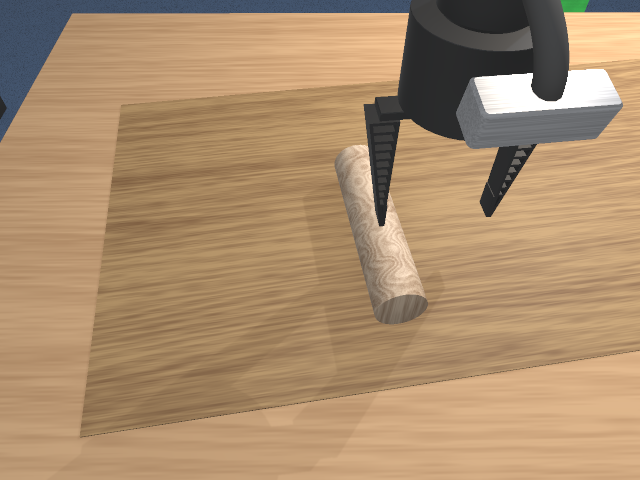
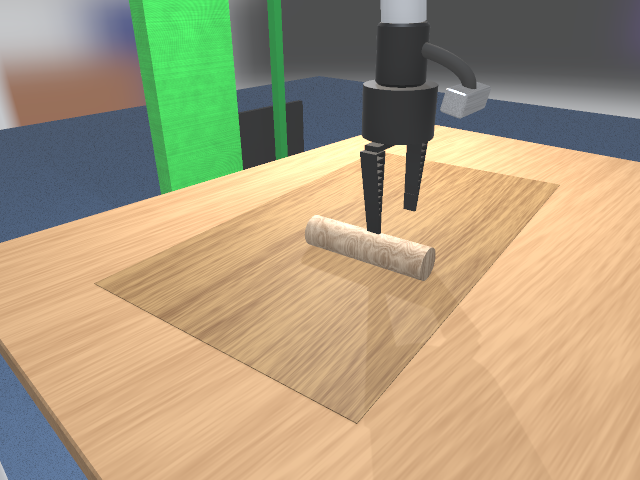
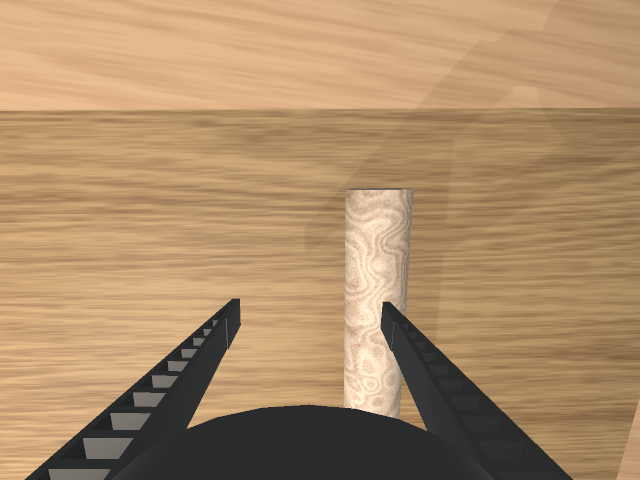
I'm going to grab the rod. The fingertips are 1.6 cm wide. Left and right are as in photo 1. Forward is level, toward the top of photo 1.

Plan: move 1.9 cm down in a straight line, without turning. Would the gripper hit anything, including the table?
Yes
